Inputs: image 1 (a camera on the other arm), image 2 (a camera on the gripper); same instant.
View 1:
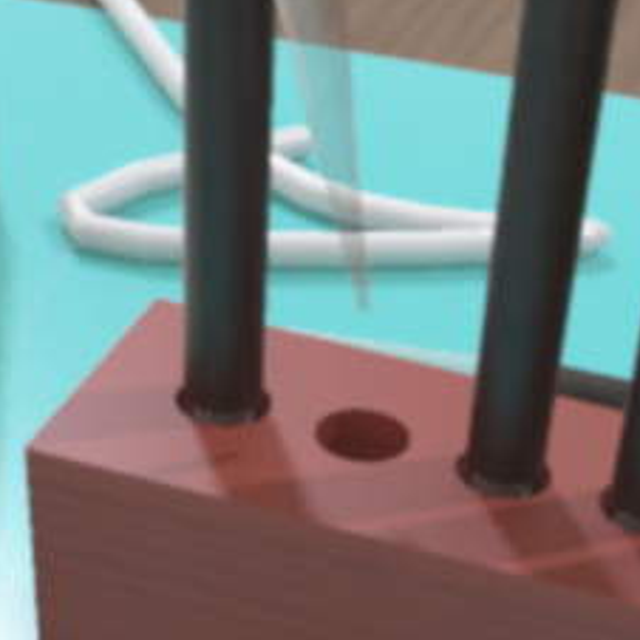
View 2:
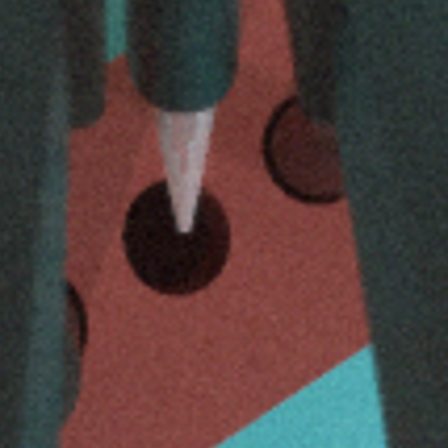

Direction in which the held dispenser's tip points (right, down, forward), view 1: [0.05, 0.57, 0.82]
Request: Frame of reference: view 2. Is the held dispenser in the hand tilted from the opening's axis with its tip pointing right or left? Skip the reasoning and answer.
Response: Right
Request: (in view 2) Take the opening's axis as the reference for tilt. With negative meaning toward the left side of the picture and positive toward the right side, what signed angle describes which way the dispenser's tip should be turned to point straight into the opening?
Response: -2°
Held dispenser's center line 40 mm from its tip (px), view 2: (182, 41)
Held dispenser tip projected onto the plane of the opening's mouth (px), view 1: (355, 438)
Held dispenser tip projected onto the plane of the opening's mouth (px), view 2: (176, 225)
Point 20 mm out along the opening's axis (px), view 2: (187, 237)
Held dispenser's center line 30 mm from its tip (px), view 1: (316, 30)
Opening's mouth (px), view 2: (176, 236)
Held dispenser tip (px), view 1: (364, 308)
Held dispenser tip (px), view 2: (184, 225)
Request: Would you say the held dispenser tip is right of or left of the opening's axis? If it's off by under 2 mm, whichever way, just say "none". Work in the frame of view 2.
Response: none
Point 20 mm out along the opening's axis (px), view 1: (376, 253)
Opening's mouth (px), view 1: (362, 435)
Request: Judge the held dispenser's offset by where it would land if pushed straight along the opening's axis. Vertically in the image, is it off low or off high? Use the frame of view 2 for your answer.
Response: High
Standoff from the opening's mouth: 15 mm
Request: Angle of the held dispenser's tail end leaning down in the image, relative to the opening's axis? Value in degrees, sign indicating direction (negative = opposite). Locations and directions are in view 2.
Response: -17
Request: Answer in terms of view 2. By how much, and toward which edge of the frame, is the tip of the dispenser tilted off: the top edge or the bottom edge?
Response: 17° toward the bottom edge
